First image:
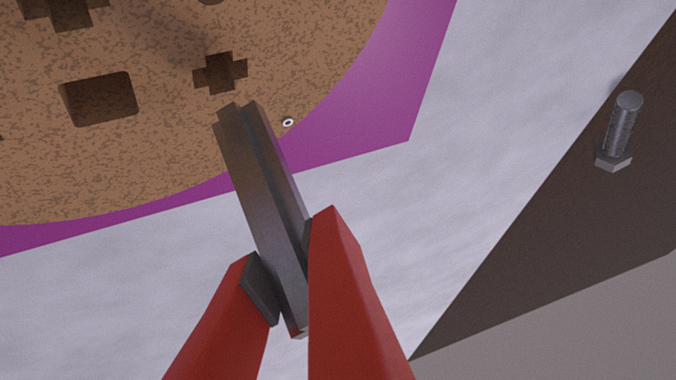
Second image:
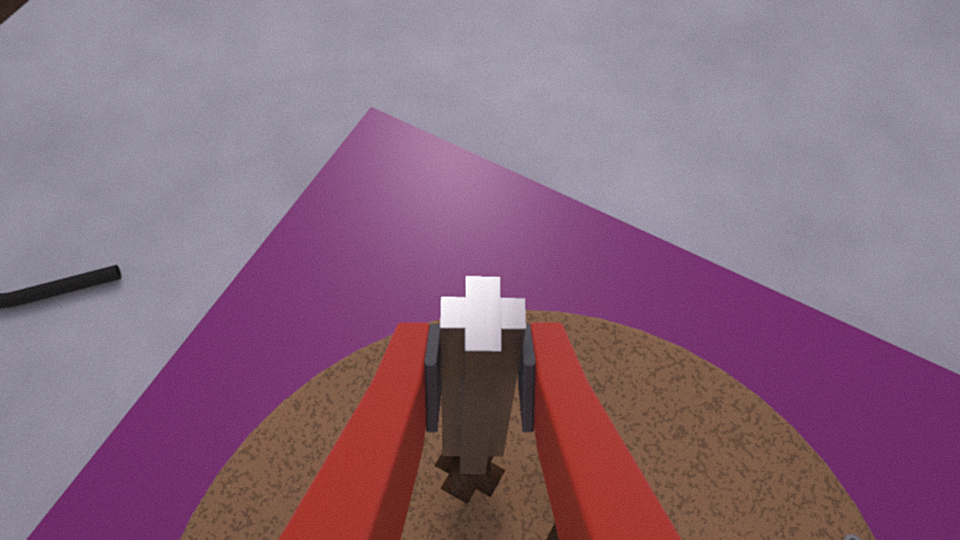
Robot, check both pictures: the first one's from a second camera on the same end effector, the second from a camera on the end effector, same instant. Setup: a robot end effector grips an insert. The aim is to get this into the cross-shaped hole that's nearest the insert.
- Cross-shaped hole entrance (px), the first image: (220, 73)
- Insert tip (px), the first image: (237, 116)
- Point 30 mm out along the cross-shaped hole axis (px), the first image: (251, 146)
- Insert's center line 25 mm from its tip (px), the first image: (265, 185)
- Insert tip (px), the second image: (472, 444)
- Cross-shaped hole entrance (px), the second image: (469, 467)
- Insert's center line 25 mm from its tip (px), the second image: (475, 405)
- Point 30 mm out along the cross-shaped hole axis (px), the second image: (468, 435)
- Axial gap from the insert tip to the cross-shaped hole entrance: 16.6 mm
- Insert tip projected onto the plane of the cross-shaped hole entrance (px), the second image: (473, 461)
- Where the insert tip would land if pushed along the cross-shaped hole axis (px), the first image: (221, 78)
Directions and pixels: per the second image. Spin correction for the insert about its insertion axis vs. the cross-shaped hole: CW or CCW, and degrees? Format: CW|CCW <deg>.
CW 29
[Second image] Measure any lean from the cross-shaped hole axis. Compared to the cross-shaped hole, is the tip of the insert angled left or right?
Left.
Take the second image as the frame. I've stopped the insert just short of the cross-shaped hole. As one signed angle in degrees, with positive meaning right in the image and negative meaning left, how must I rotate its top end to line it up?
-2°
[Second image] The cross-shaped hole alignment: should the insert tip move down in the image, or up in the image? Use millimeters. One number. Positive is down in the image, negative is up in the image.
+1.8
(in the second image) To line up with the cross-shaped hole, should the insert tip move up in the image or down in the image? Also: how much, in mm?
1.8 mm down
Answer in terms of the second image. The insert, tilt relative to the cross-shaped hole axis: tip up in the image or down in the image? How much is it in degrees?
4° down
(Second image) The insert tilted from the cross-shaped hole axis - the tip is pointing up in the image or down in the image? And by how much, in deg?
4° down
